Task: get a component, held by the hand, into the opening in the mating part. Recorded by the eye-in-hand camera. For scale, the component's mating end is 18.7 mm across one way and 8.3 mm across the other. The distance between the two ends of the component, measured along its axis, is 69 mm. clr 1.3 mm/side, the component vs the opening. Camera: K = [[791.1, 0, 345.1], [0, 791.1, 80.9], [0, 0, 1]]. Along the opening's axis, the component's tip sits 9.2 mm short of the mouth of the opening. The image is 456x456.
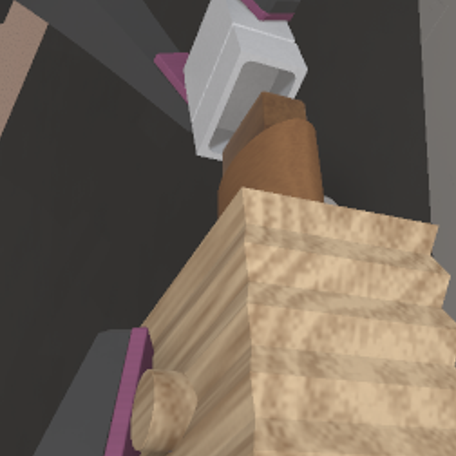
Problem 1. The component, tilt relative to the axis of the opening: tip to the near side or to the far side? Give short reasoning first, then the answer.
Tip at [262, 125]
50 mm back along its center line: [281, 402]
If it were straight, that would be at [324, 333]
The difference has a component of 68.0 px to the far side
At about 4.9 px/mm, that's 68.0 / 4.9 = 13.9 mm
Its tail end leans asin(13.9 / 50) = 16° that way, so its tip points to the near side
So: Near side
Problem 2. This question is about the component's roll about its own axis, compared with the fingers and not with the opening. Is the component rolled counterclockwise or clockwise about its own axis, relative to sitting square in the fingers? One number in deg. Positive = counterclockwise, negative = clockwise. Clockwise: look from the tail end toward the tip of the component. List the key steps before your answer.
Across its tip, its midline runs from [242, 121] to [281, 130]
Square in the fingers, that would run from [240, 127] to [283, 123]
So it's rolled about 28° clockwise
So: -28
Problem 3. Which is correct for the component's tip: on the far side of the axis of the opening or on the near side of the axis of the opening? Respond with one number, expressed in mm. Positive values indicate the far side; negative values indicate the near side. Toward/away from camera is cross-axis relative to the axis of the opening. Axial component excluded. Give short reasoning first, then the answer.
Tip at [262, 125], opening at [251, 112]
Gap along the axis ≈ 9.2 mm
Pushed straight in, it lands at [254, 100]
Its miss has a component of 11.4 px to the near side
Scale that way ≈ 4.37 px/mm
Offset = 11.4 / 4.37 = 2.6 mm
So: -2.6
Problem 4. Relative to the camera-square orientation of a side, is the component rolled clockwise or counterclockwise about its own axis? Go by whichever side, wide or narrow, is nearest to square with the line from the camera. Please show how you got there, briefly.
Across its tip, its midline runs from [242, 121] to [281, 130]
Square to the camera, that would run from [240, 127] to [283, 124]
So it's rolled about 27° clockwise
So: Clockwise
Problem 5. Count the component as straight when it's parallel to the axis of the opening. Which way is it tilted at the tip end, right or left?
right
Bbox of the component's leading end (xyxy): [223, 90, 302, 157]
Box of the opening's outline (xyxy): [205, 59, 298, 162]
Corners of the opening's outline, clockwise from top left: [245, 59], [298, 73], [257, 162], [205, 150]
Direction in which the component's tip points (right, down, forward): [-0.12, -0.74, 0.66]
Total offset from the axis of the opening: 2.9 mm
